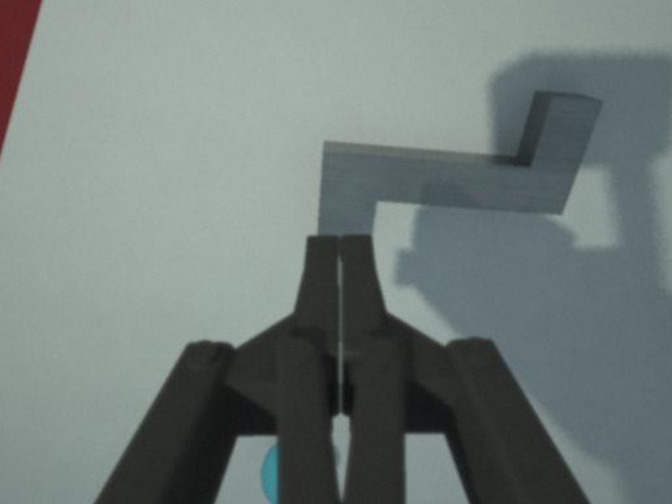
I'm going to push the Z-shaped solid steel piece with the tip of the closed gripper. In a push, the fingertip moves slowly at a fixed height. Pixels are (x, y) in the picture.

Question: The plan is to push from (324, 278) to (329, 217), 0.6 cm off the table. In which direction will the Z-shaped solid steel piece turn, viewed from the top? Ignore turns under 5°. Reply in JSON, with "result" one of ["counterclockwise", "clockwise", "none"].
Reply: {"result": "clockwise"}
